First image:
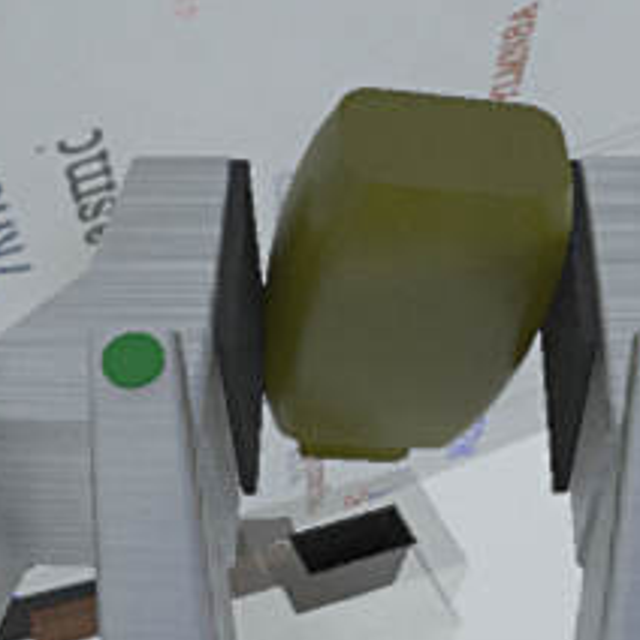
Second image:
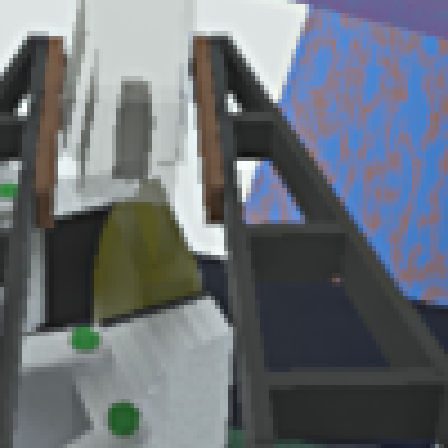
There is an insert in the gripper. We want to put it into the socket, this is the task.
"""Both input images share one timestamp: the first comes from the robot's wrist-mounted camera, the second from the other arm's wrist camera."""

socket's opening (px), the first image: [353, 539]
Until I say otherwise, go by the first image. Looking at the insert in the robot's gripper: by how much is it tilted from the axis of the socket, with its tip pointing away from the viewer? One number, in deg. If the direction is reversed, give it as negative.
7
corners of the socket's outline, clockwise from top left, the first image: [292, 537], [393, 508], [412, 540], [311, 572]
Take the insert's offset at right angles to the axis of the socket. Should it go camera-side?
Yes.
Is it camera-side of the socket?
No.
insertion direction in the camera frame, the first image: [-0.23, 0.72, 0.65]
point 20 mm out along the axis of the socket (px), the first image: [398, 417]
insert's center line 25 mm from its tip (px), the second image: [144, 304]
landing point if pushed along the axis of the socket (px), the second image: [160, 153]
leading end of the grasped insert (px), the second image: [160, 199]
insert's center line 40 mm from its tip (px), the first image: [443, 176]
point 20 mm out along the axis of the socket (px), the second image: [135, 230]
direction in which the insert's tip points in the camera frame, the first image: [-0.20, 0.64, 0.74]
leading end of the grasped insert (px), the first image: [349, 448]
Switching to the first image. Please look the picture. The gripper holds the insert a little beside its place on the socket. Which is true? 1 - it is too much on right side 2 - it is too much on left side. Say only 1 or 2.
2
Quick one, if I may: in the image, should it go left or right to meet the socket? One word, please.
right
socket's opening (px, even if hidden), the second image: [133, 147]
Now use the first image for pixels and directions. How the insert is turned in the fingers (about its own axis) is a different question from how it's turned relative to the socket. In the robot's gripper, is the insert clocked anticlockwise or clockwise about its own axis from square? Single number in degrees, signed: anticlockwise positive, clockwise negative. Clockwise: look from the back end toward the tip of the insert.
4
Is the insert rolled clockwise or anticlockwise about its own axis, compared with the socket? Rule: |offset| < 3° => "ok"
clockwise
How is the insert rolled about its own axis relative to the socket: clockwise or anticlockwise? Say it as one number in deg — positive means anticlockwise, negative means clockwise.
-23
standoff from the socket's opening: 10.8 mm
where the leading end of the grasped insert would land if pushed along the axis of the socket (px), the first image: [327, 511]
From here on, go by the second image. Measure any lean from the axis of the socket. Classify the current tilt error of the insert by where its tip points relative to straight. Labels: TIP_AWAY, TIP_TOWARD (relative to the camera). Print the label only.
TIP_AWAY
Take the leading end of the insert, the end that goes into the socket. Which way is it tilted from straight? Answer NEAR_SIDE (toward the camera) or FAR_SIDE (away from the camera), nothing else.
FAR_SIDE
